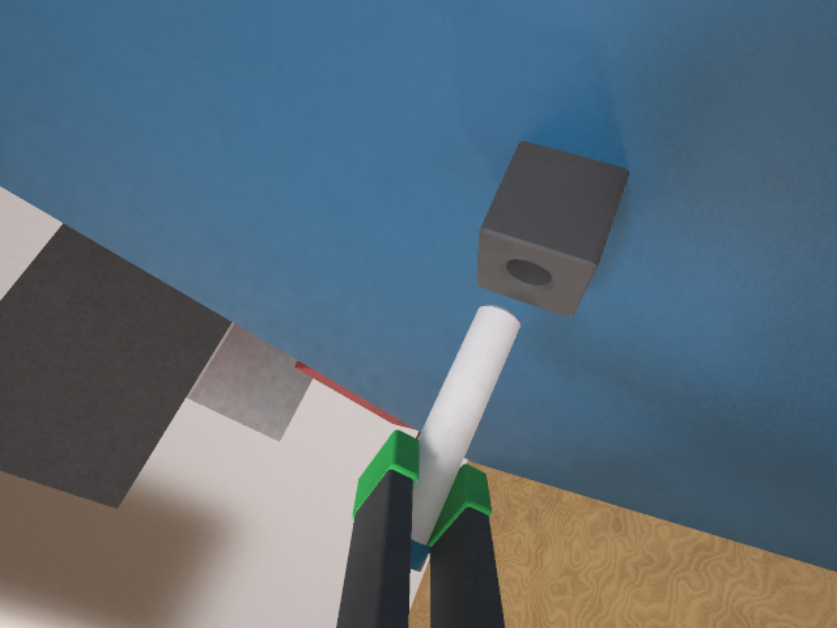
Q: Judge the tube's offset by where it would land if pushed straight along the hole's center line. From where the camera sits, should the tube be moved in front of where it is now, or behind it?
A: in front

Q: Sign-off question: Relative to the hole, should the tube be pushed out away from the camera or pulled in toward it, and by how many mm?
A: In toward the camera, 3.0 mm

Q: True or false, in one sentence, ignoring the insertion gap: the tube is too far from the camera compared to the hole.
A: True, it is too far from the camera.

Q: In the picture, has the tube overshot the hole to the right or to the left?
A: It has overshot to the left.

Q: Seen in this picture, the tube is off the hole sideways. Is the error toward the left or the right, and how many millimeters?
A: Toward the left, 3.3 mm

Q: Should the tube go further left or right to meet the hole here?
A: right

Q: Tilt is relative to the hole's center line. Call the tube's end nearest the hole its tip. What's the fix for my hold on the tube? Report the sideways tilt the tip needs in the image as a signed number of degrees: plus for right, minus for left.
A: -2°
